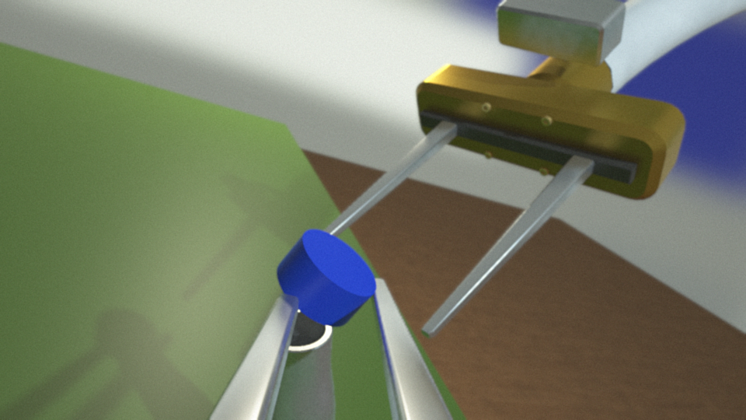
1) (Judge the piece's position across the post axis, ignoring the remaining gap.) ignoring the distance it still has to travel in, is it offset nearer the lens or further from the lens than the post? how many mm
nearer the lens, 4 mm

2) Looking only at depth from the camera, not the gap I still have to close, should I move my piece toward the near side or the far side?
Toward the far side.

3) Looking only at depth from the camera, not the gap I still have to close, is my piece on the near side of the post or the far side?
It's on the near side.

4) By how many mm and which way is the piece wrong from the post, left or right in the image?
5 mm right

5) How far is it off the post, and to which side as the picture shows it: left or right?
5 mm to the right

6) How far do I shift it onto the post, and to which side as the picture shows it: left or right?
5 mm to the left

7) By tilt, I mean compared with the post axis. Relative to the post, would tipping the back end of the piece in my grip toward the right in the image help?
No

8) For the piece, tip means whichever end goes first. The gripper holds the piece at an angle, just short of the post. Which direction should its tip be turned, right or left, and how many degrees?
Right, 34 degrees
